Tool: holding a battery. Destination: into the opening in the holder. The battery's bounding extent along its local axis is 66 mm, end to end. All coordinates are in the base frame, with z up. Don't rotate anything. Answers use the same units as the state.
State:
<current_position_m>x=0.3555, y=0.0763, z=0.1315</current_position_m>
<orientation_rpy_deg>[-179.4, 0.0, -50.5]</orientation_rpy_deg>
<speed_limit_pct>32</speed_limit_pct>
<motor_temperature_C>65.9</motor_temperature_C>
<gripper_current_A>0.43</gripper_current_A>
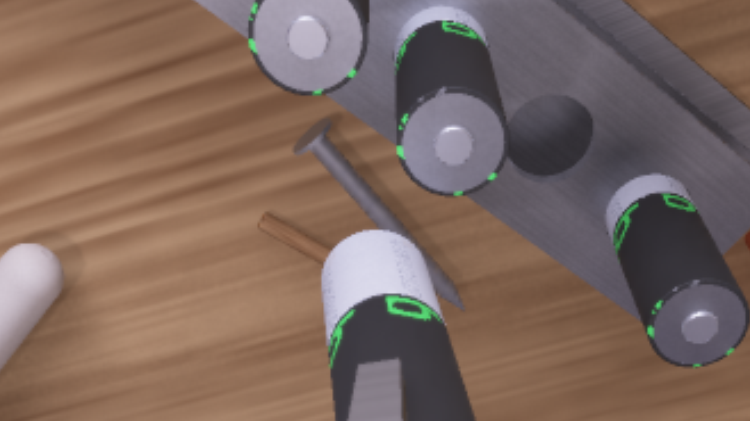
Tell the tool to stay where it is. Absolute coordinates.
x=0.3555, y=0.0763, z=0.1315
